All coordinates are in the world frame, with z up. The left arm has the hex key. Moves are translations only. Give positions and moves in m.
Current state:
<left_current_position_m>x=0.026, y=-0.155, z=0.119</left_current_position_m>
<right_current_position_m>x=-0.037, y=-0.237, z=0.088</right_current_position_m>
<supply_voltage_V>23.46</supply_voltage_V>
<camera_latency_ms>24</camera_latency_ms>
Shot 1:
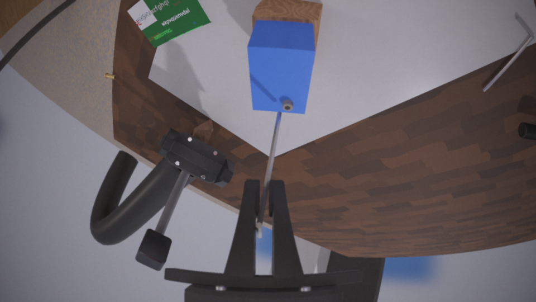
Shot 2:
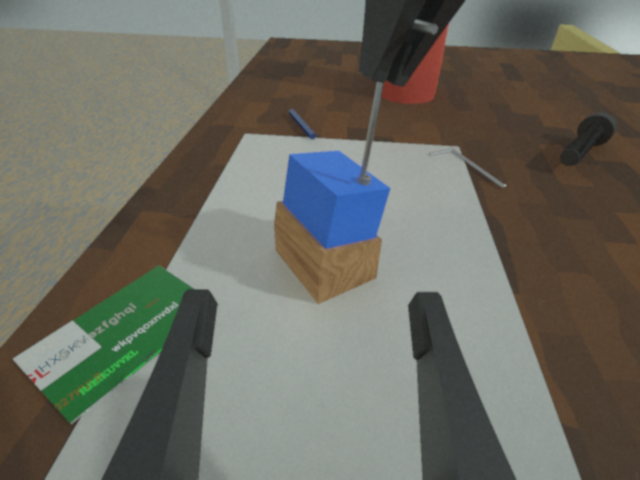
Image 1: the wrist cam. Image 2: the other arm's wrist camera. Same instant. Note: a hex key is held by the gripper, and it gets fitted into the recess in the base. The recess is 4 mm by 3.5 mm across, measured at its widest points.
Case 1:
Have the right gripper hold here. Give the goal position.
x=-0.037, y=-0.237, z=0.088
